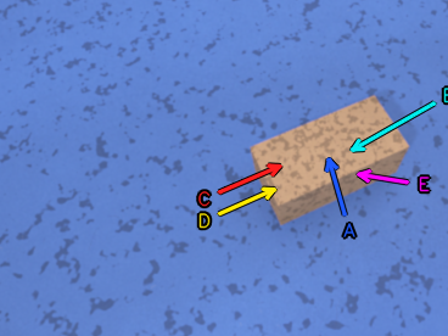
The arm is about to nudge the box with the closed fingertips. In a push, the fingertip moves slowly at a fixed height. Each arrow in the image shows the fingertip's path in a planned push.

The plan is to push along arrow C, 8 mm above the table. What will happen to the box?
It slides, and turns clockwise by about 10° (seen from above).
